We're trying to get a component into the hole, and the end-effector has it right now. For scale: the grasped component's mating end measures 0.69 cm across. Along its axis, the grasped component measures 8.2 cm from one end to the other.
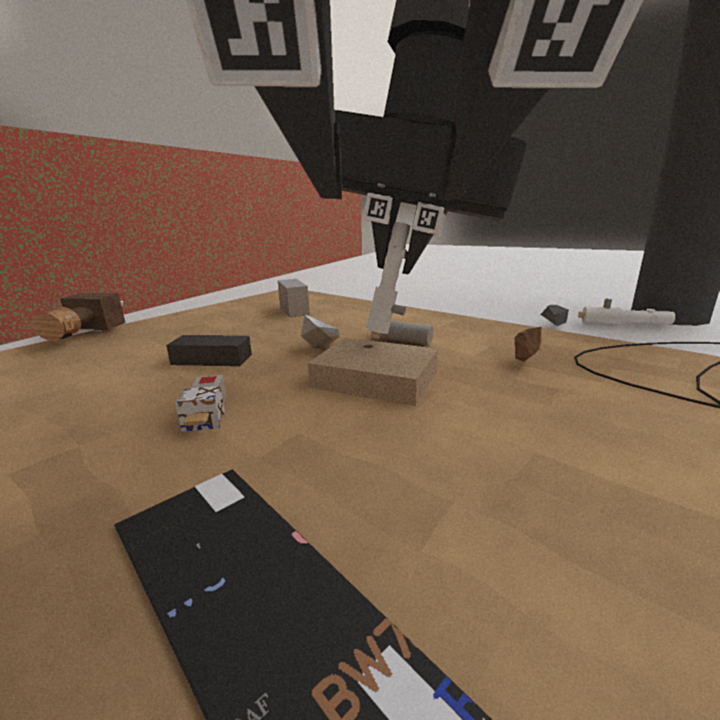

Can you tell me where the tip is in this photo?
(375, 337)
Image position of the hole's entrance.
(368, 346)
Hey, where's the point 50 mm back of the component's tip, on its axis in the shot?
(391, 269)
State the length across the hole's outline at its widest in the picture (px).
10 px
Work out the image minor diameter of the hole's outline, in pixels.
3 px
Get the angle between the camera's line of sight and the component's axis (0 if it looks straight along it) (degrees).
82°
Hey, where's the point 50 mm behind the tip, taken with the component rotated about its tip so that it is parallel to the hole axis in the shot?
(374, 268)
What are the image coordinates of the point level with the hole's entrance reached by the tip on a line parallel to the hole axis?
(375, 345)
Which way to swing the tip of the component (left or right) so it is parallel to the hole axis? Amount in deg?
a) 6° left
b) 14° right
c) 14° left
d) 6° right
b
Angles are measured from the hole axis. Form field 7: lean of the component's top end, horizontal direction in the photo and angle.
Right, 14°
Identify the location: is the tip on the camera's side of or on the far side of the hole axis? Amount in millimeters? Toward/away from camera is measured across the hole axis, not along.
far side, 1 mm
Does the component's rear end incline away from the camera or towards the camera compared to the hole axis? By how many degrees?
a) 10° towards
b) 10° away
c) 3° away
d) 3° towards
b
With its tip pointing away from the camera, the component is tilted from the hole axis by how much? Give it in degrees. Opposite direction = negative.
-10
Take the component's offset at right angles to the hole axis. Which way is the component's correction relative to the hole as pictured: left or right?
Left
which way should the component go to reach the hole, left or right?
left
